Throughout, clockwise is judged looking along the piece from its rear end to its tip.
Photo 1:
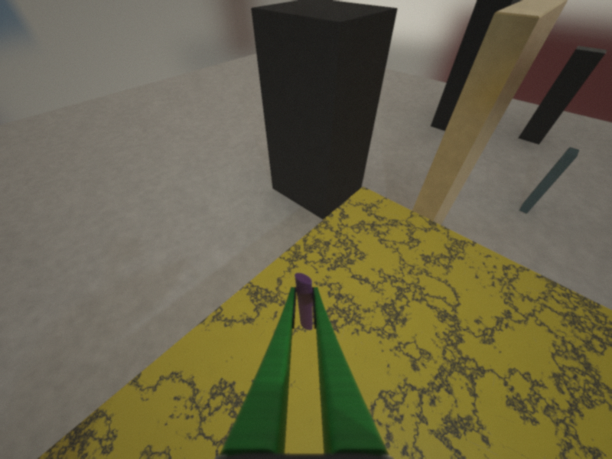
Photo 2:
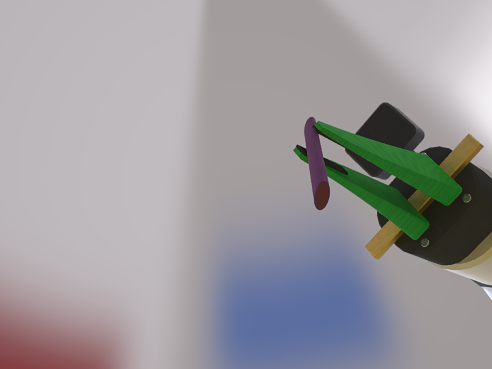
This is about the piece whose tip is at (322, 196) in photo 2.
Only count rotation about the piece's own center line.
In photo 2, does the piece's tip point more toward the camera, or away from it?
Toward

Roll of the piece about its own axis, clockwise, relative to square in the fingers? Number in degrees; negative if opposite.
31
